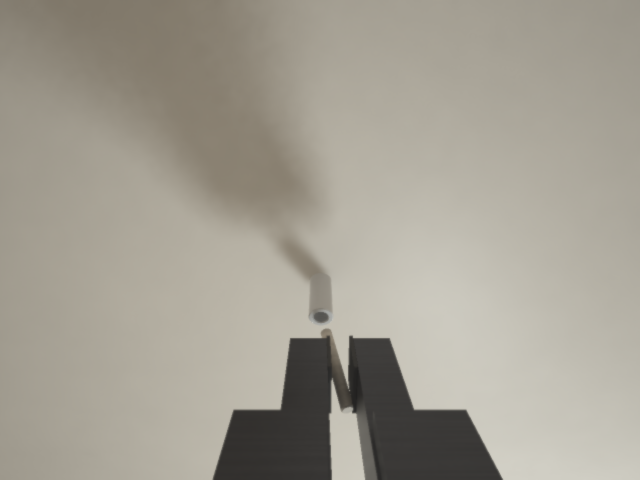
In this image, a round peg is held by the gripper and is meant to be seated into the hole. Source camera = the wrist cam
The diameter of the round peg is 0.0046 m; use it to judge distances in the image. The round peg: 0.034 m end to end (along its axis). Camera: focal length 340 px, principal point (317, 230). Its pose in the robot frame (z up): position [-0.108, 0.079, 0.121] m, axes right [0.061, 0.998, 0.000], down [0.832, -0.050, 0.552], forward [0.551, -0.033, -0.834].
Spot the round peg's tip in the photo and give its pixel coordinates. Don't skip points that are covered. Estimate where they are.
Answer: (325, 331)
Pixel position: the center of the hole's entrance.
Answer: (320, 317)
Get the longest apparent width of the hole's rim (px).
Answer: 15 px
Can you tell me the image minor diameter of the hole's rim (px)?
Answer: 10 px
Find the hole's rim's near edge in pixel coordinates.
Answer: (320, 312)
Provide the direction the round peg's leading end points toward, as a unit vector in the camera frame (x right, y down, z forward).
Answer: [-0.20, -0.54, 0.82]
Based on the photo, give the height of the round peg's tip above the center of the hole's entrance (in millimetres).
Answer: 4 mm
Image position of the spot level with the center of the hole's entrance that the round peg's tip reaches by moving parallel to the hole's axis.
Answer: (325, 323)
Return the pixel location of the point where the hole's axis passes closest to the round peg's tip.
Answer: (321, 325)
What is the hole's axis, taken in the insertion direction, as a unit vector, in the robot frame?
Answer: [0.00, 0.00, -1.00]
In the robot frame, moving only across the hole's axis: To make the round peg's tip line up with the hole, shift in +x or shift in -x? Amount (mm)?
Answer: -x, 4 mm
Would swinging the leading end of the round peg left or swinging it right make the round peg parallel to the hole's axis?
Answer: Right
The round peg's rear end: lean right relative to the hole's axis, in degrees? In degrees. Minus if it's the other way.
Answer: 12
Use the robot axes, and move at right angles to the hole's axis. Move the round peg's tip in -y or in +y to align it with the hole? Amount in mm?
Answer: -y, 2 mm
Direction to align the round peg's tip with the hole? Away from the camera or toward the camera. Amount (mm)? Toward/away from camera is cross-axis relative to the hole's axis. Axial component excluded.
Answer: Toward, 4 mm
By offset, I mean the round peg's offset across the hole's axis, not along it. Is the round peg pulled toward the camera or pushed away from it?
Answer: pushed
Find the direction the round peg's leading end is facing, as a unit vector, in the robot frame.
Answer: [-0.01, -0.20, -0.98]
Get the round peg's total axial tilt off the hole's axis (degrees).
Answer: 12°
